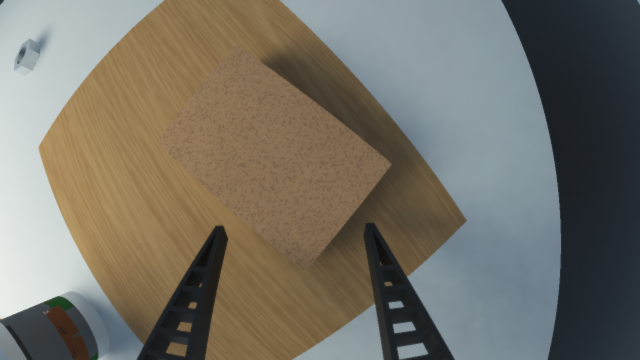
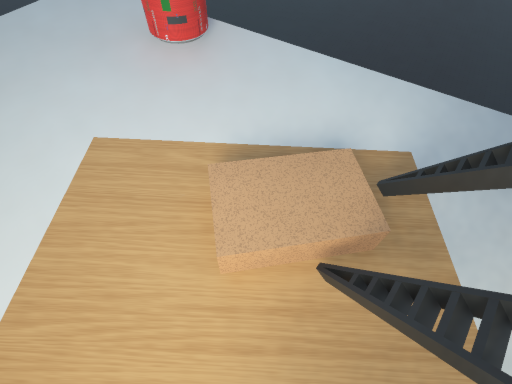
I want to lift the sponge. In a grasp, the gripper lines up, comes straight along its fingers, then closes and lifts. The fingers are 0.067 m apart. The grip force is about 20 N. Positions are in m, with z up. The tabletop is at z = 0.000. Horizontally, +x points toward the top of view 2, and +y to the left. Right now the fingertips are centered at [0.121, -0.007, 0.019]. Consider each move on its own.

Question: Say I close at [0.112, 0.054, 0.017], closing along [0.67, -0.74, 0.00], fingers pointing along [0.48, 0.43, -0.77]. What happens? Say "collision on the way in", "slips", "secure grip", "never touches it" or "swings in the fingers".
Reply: collision on the way in

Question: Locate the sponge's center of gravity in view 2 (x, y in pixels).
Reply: [290, 206]

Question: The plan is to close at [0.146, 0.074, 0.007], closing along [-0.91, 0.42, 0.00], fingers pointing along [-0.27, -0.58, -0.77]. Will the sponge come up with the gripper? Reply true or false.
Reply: false
